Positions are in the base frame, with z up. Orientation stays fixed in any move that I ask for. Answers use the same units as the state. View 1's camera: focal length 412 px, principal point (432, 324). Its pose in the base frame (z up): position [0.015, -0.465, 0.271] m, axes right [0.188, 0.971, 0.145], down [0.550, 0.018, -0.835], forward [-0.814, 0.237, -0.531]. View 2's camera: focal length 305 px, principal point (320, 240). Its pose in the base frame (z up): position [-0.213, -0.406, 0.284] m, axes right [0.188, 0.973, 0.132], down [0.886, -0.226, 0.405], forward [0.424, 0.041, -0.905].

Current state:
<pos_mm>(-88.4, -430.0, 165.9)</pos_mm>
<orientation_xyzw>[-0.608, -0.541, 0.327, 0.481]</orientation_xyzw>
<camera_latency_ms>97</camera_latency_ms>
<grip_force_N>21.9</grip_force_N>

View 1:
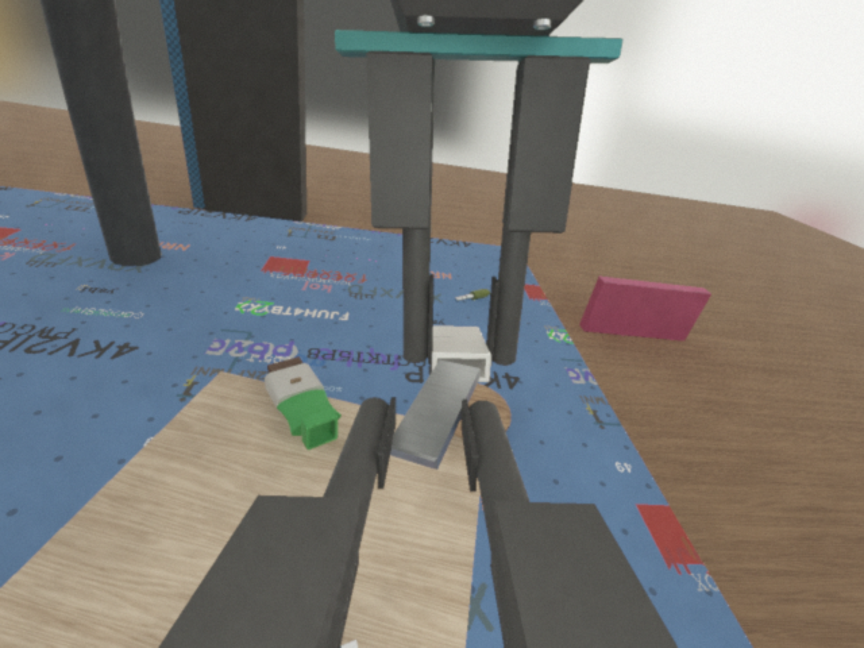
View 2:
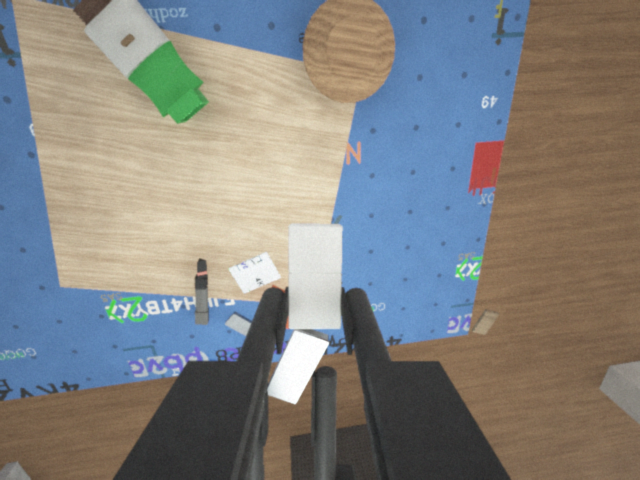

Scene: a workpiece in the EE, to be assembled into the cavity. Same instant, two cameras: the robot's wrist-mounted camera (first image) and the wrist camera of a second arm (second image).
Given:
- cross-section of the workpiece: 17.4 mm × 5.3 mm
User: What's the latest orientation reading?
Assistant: [-0.608, -0.541, 0.327, 0.481]
